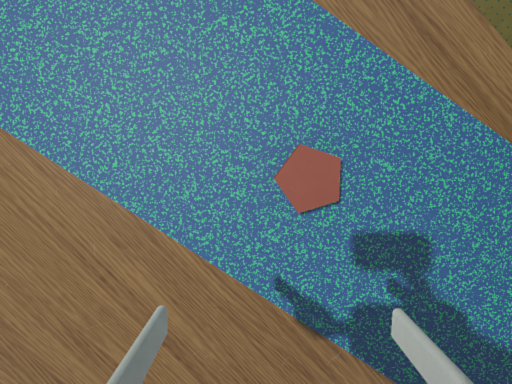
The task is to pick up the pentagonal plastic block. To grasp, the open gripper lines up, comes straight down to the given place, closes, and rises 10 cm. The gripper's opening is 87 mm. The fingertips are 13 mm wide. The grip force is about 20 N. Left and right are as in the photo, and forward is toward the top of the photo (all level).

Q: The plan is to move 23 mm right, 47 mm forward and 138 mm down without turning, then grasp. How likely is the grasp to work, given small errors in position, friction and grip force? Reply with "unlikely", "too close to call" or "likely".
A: likely

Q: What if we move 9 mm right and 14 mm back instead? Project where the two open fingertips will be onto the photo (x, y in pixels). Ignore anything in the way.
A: (191, 353) and (411, 355)

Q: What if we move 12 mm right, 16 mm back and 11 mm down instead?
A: (204, 343) and (406, 345)

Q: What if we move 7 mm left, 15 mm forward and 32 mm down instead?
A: (172, 256) and (349, 258)
